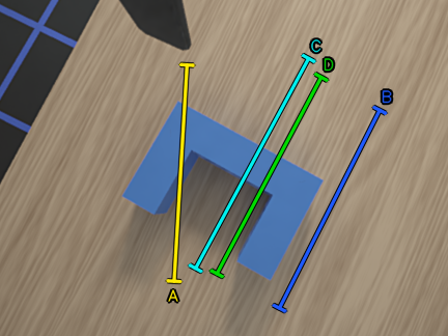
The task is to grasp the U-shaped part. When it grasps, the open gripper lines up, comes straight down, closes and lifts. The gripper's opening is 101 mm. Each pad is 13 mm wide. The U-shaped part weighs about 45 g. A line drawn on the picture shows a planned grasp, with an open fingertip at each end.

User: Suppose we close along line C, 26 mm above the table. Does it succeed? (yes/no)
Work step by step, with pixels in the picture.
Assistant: Open fingertips: (195, 268) and (308, 58)
Way in: clear.
Between the pads: nothing. They close 2 mm short of it.
Answer: no
